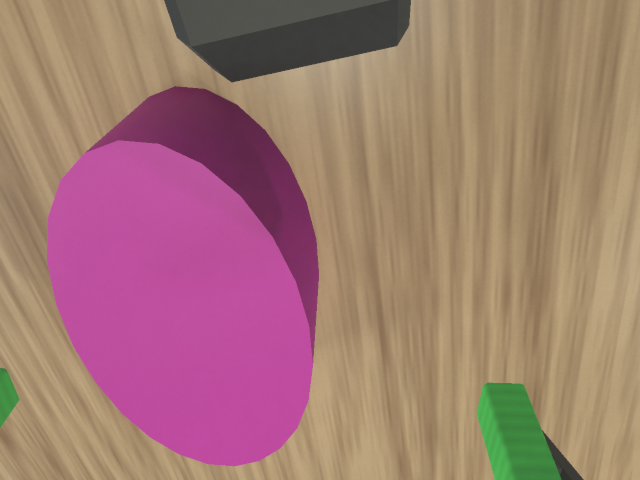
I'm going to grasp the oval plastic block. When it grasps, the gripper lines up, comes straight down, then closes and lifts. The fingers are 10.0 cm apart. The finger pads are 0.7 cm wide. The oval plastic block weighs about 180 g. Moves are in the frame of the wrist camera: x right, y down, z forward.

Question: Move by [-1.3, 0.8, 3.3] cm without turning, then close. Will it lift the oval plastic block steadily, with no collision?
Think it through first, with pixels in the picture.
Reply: Open fingertips: [37, 379] and [395, 390]
Their height above the table: 3.6 cm
Way in: clear.
The fingers overlap it by 0.5 cm from their tips.
Width at the pads: 5.6 cm
Once gripped, the pads press on it about 15° from head-on.
Weight: about 180 g
Center of mass: [206, 287], 2.2 cm horizontally from the middle of where it's gripped
The pads can hold that.
Answer: Yes.

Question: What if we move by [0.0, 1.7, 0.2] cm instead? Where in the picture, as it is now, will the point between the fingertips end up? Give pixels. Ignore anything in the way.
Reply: [245, 468]

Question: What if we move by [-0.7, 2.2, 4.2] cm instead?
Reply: [240, 425]

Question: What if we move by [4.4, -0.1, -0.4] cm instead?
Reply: [452, 393]

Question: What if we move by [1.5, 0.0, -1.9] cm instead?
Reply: [314, 421]

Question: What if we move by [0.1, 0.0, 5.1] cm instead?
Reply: [271, 343]

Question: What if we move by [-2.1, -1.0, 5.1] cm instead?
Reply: [200, 310]
